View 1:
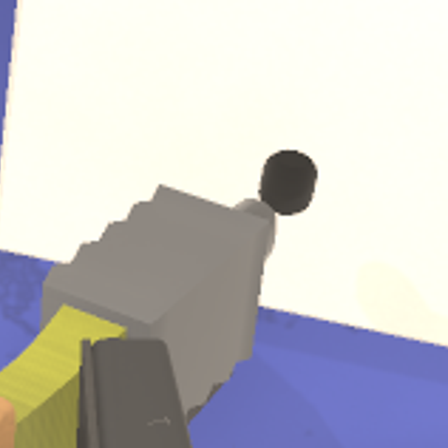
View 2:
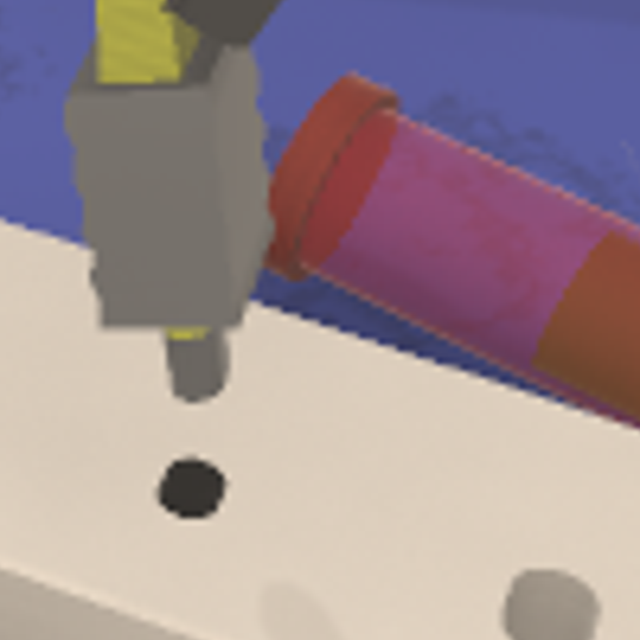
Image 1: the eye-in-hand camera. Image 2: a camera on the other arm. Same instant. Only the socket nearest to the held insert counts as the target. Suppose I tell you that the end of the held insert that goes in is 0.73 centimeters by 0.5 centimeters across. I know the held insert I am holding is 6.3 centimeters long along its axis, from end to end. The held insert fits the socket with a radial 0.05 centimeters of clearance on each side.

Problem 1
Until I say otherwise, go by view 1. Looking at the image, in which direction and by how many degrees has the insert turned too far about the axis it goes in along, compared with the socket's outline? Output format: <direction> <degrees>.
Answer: counterclockwise 4.3
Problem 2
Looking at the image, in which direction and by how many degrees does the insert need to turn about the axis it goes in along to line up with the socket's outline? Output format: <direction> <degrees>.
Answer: clockwise 4.3
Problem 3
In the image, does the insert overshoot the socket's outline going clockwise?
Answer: No.
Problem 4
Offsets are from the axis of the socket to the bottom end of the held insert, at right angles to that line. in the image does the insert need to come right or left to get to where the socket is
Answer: right
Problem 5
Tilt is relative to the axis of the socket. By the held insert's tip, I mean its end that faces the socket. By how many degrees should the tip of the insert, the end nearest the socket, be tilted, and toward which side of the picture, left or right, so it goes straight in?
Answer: 20.0° to the left
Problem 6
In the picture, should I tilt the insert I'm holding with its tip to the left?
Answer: Yes
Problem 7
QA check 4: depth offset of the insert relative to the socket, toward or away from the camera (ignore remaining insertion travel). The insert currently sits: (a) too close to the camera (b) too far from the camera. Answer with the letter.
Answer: a
